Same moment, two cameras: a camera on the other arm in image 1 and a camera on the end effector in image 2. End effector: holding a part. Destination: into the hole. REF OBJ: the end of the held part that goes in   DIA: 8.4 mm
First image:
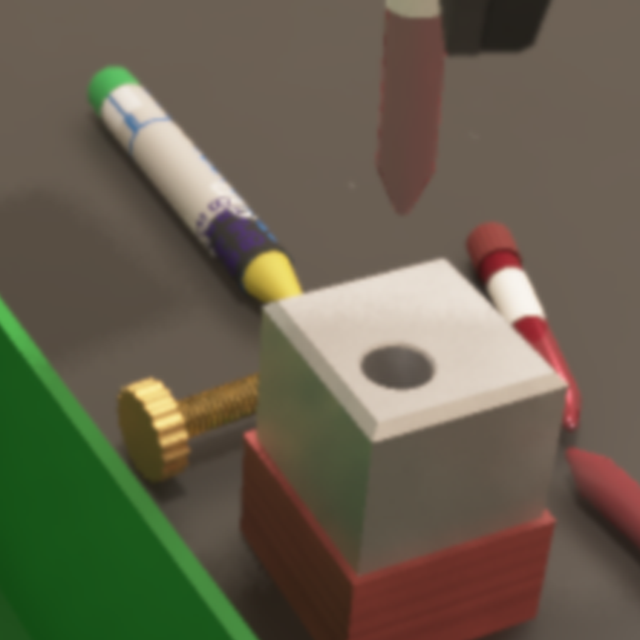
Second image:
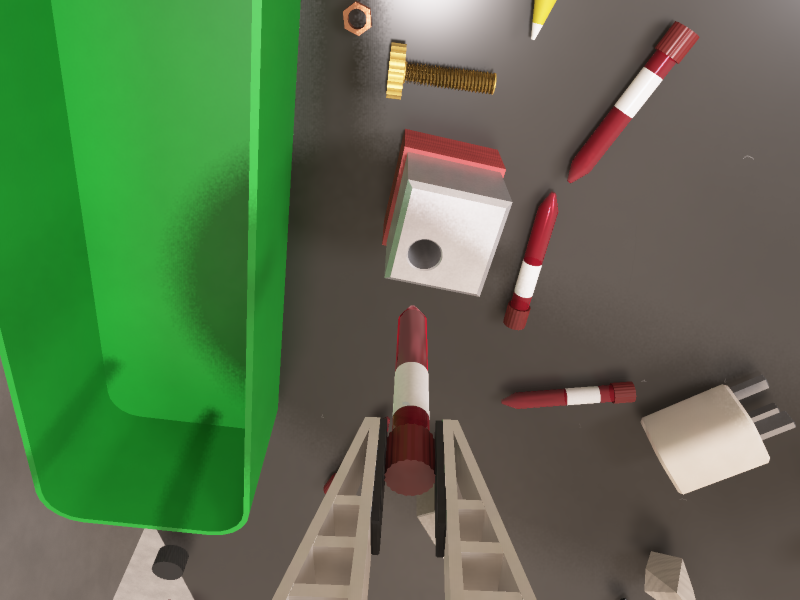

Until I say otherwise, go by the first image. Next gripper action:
Move the part 0.0019 m to the right and 0.0042 m further from the camera. Then guide it straight in.
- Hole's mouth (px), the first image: (397, 365)
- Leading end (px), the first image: (402, 211)
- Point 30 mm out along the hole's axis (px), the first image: (415, 205)
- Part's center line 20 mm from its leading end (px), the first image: (411, 89)
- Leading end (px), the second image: (412, 308)
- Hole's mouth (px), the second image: (424, 255)
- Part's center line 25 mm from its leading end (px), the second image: (411, 357)
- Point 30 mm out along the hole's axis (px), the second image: (426, 301)
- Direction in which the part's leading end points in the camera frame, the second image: [0.02, -0.50, 0.87]
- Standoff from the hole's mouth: 0.0314 m
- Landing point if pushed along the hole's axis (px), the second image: (411, 259)
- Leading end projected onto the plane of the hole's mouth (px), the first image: (383, 380)
